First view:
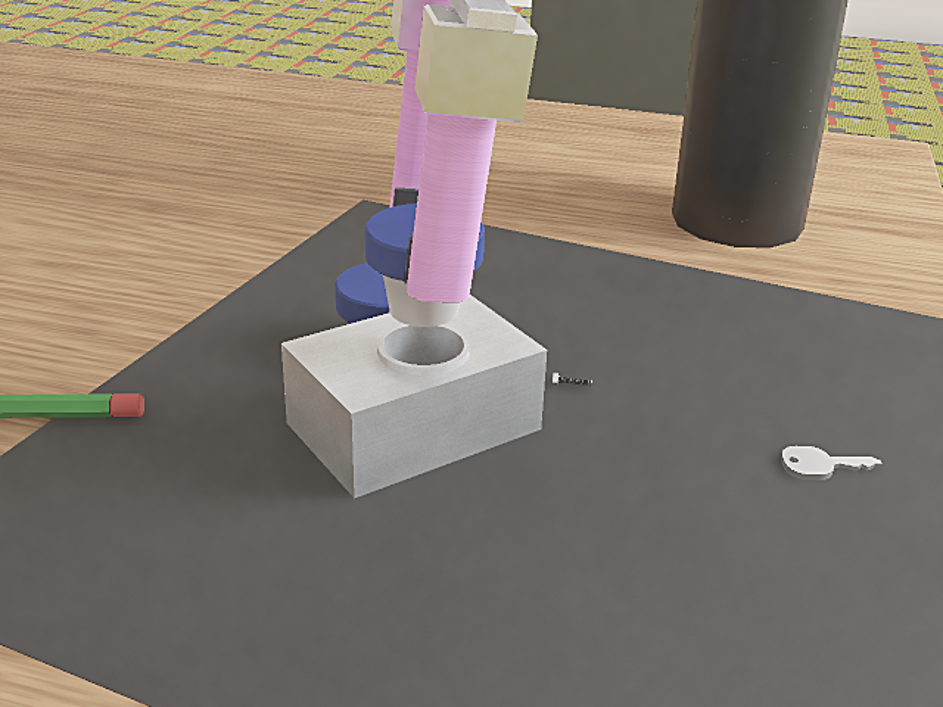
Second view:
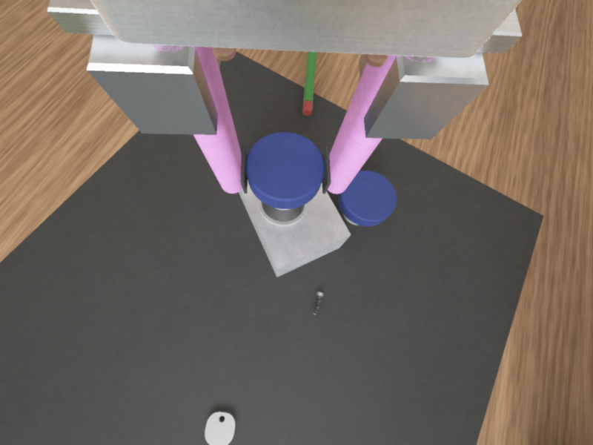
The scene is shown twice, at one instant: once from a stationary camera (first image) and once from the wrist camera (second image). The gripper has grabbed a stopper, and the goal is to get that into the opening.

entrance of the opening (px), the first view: (423, 344)
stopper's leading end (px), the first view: (423, 310)
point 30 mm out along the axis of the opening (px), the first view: (424, 277)
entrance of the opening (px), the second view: (283, 201)
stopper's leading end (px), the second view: (283, 192)
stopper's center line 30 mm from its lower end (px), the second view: (285, 169)
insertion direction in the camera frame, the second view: [-0.07, 0.34, 0.94]
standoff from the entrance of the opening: 15 mm
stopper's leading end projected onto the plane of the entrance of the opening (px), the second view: (283, 201)
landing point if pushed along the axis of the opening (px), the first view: (423, 344)
